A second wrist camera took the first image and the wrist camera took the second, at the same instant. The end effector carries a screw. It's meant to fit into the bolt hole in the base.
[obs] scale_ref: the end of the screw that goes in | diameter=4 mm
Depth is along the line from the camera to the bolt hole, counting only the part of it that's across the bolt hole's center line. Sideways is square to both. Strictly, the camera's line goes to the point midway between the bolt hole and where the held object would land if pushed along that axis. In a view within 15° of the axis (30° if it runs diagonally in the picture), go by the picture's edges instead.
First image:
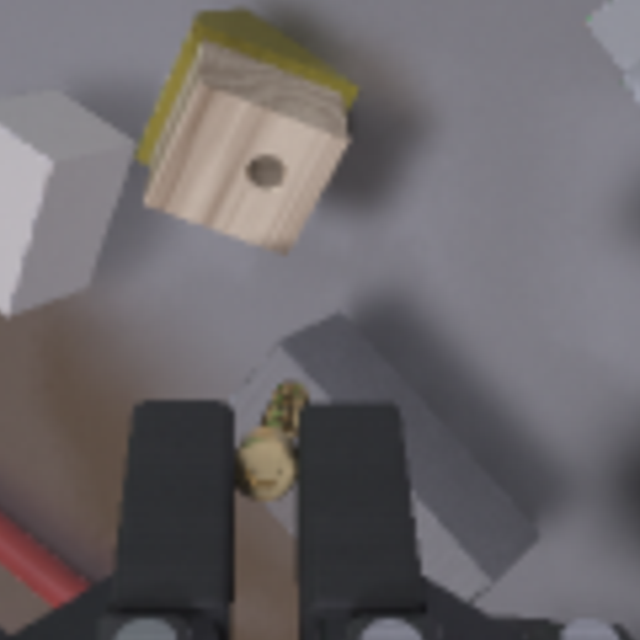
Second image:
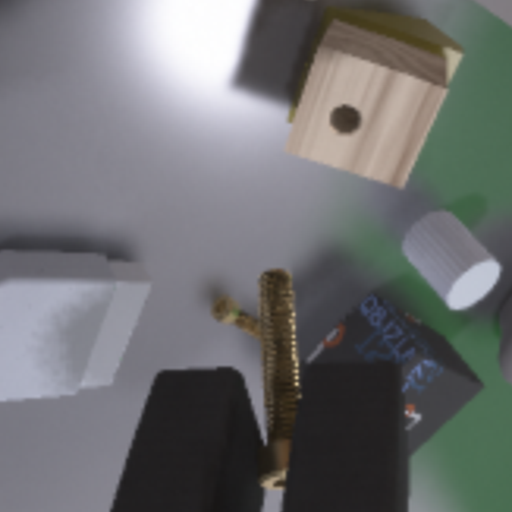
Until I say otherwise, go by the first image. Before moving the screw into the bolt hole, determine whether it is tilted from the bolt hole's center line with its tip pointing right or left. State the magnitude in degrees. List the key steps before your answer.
Tip at [291, 396]
20 mm back along its center line: [268, 456]
If it were straight, that would be at [295, 525]
The difference has a component of 25.4 px left
At about 10.49 px/mm, that's 25.4 / 10.49 = 2.4 mm
Its tail end leans asin(2.4 / 20) = 7° that way, so its tip points right
Answer: right, 7°

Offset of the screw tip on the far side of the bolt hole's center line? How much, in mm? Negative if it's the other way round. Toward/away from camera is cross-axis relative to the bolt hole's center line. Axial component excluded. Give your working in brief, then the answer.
The first image: tip at [291, 396], bolt hole at [266, 173]
The second image: tip at [275, 277], bolt hole at [344, 120]
Let g be the gap along the axis, d the offset away from the first image's camera, and s the offset to the right in the first image
s ≈ 2.4 mm
In the first image it looks 24.3 mm out along the axis: 0.47 g + 0.88 d - 0.01 s = 24.3
In the second image it looks 19.0 mm out along the axis: 0.42 g - 0.84 d + 0.34 s = 19.0
Solving: g = 47.7 mm, d = 2.2 mm
Answer: 2.2

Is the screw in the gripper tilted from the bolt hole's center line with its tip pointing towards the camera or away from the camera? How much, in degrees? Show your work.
If it were straight, the screw would be seen about 39° from end-on
It's seen about 17° from end-on
Its tail end leans 39 - 17 = 22° towards the camera, so its tip points away from the camera
Answer: away, 22°
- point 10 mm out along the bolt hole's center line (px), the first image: [267, 208]
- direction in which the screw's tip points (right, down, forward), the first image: [0.13, -0.39, 0.91]
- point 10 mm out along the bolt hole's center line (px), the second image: [337, 145]
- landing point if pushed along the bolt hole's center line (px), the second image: [329, 111]
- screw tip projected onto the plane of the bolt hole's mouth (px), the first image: [283, 185]
